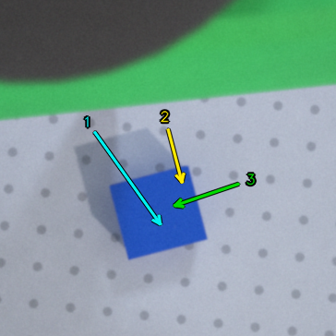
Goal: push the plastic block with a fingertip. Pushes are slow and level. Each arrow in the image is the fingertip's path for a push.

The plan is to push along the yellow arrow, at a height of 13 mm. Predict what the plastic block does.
It slides, and turns clockwise by about 20° (seen from above).
